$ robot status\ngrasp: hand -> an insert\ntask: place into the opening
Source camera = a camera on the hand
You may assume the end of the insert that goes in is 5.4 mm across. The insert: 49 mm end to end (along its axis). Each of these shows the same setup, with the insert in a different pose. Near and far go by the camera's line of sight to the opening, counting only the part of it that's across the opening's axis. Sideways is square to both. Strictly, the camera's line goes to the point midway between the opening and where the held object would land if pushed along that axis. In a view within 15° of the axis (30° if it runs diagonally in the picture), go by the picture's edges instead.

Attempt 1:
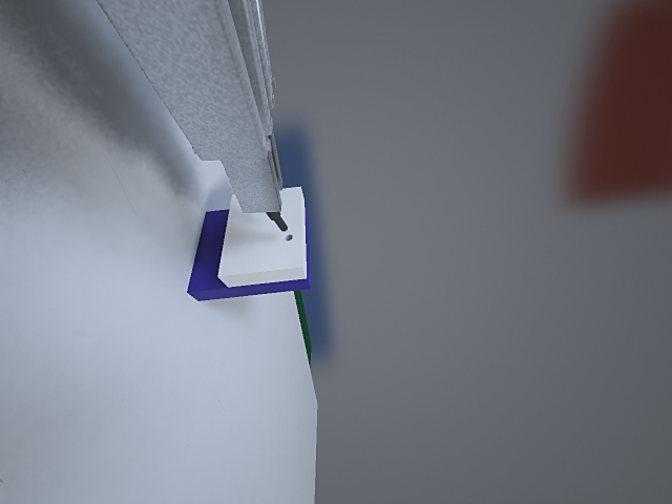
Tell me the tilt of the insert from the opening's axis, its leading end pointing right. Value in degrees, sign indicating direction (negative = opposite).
+10.0
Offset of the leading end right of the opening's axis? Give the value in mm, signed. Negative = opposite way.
-0.4
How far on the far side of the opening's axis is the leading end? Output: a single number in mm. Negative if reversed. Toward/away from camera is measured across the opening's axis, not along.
-1.3
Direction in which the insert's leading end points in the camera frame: [0.26, 0.51, 0.82]

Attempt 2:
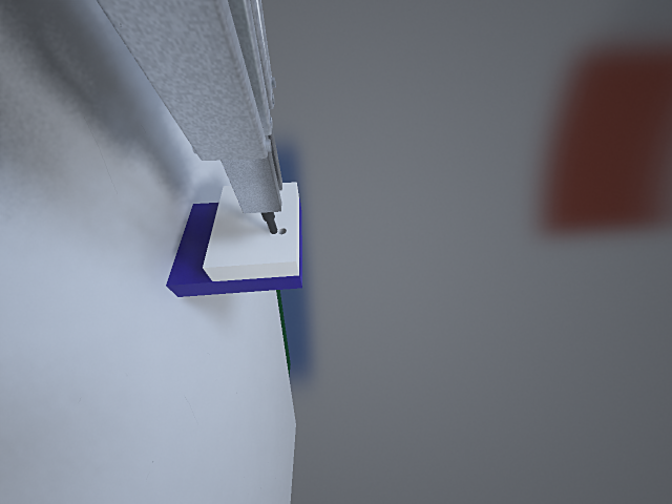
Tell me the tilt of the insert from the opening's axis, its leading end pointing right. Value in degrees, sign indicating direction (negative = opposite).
+2.5
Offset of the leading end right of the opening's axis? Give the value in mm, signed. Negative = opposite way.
-5.2
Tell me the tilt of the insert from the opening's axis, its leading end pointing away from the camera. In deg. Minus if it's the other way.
+1.2
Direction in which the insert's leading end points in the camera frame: [0.04, 0.56, 0.83]

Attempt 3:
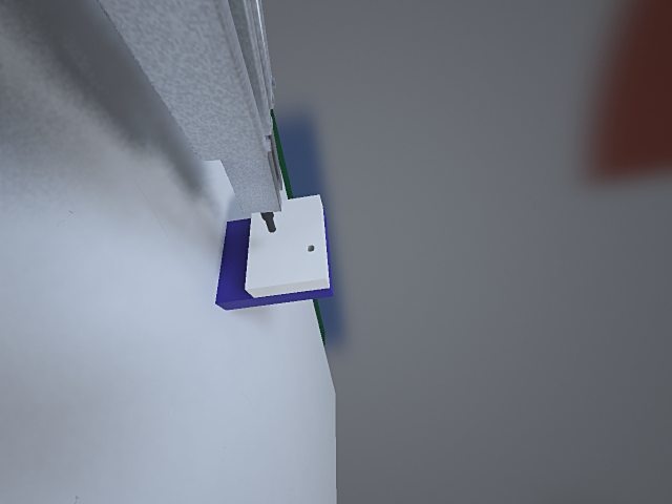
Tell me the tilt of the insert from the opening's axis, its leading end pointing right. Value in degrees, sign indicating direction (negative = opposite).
-7.9
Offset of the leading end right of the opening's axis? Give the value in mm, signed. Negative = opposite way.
-18.7
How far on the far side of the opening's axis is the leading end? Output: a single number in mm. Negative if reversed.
+13.5
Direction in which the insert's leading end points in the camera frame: [-0.01, 0.54, 0.84]

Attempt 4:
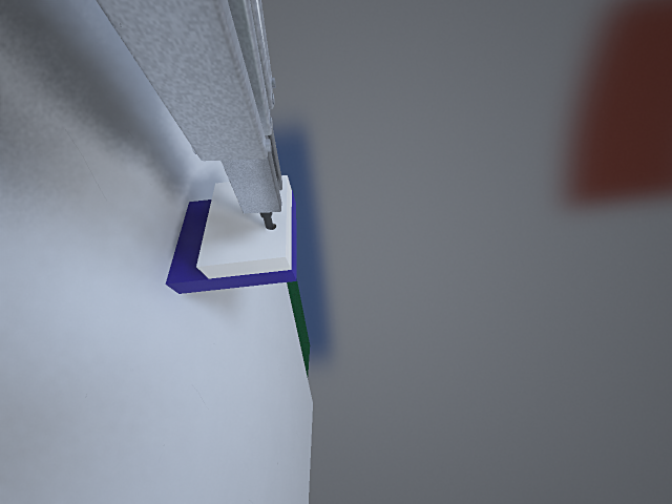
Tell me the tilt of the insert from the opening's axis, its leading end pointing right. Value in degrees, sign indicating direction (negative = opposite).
-5.9
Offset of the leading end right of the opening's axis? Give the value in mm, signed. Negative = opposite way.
-1.6
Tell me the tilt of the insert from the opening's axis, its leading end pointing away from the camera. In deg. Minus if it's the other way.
+7.1
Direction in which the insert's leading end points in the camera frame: [-0.08, 0.48, 0.87]

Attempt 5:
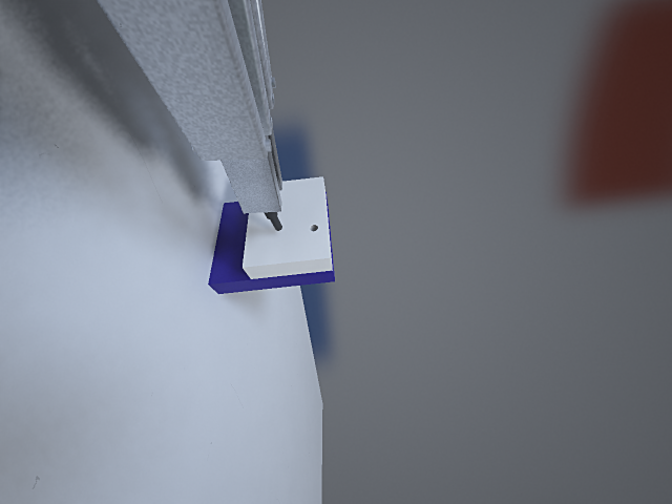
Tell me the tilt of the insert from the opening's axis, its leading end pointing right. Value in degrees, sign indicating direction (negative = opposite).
+4.1
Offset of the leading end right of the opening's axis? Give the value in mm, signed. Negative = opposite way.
-23.2
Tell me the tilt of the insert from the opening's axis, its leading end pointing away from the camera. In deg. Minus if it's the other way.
+1.0
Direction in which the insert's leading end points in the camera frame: [0.13, 0.50, 0.86]
